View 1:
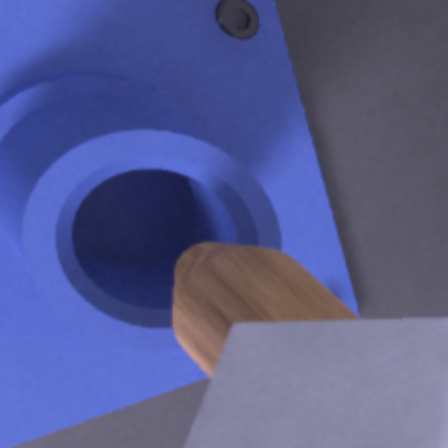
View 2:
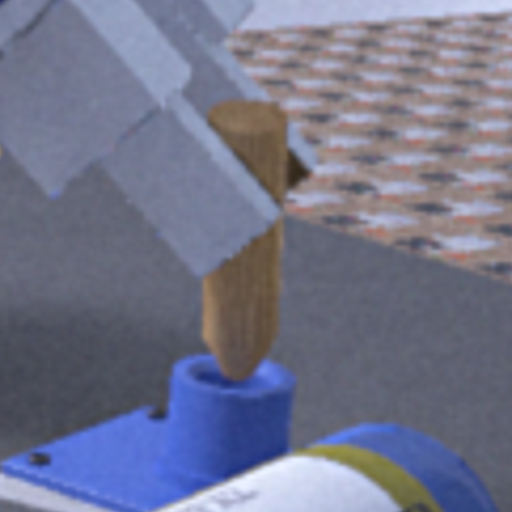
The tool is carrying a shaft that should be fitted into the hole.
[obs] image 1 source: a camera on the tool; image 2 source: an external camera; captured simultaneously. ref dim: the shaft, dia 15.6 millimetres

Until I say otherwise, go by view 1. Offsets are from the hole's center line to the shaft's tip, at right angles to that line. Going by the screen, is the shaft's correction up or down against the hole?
The correction is up on the screen.
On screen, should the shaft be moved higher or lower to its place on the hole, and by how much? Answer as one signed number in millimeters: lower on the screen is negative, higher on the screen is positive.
+3.1 mm
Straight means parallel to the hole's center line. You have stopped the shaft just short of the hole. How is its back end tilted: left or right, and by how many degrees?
Right, 4°
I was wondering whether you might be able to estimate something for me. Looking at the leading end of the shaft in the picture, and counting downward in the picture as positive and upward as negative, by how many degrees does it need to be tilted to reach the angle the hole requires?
+12°
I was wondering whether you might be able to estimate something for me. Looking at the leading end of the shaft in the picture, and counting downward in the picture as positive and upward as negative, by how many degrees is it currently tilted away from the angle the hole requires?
-12°
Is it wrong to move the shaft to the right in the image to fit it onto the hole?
Yes
